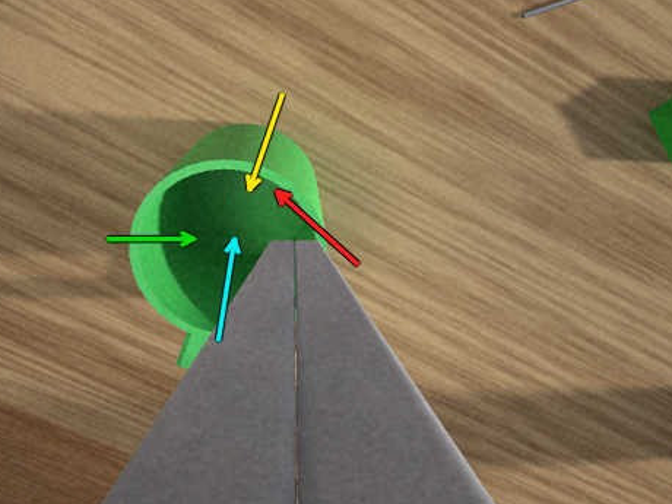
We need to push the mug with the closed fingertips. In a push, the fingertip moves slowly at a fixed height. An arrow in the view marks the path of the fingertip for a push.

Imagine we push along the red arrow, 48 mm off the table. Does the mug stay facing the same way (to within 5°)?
No.
